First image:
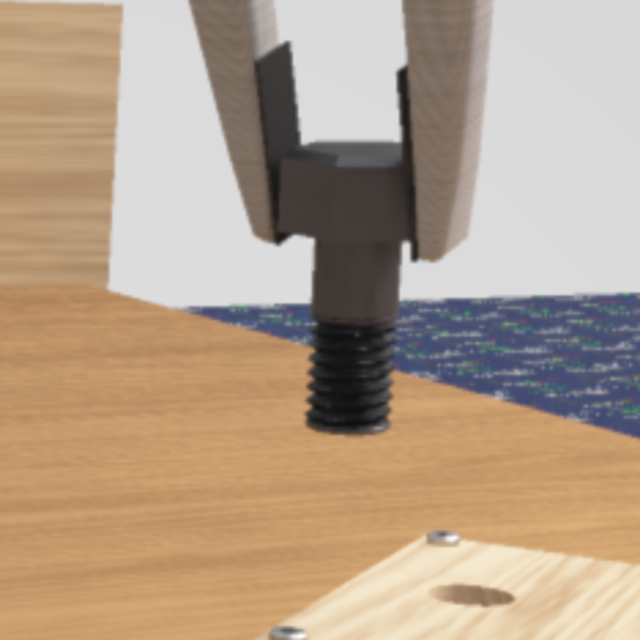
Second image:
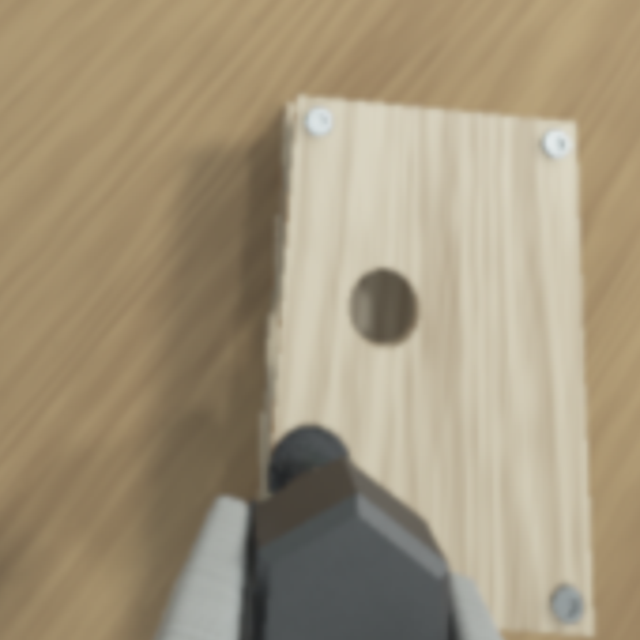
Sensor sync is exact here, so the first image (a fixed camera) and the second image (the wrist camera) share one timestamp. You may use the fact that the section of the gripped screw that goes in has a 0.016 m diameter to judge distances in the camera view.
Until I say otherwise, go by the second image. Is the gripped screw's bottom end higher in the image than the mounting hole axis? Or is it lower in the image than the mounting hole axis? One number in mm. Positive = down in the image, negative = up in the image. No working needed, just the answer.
21
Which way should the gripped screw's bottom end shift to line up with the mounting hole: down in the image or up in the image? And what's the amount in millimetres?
Up, 21 mm
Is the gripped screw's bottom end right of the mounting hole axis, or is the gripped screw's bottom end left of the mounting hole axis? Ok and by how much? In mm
Left, 22 mm
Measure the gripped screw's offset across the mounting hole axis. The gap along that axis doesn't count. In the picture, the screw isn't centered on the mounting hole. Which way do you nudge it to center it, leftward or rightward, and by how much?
Rightward, 22 mm
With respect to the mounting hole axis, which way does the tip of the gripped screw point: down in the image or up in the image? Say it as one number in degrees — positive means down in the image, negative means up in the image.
-3
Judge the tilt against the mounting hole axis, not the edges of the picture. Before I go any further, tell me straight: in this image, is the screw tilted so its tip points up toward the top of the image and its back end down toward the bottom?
Yes
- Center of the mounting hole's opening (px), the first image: (471, 595)
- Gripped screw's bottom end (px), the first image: (347, 426)
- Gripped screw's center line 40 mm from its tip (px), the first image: (360, 201)
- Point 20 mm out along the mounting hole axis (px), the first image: (482, 491)
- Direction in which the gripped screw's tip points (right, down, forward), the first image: [0.00, 0.93, 0.36]
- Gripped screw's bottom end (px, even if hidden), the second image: (309, 470)
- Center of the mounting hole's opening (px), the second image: (384, 307)
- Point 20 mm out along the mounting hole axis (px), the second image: (404, 324)
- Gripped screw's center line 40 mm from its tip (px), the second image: (342, 592)
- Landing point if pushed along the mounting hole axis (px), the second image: (290, 416)
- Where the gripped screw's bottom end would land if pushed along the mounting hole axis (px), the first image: (332, 605)
